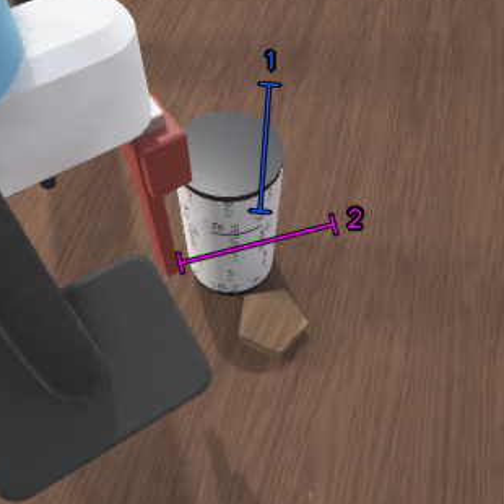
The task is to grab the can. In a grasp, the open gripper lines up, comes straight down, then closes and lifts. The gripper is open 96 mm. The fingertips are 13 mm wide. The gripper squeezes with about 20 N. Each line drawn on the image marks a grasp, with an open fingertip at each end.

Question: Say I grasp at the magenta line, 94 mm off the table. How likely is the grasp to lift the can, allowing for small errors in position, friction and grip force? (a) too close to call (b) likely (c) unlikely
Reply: c
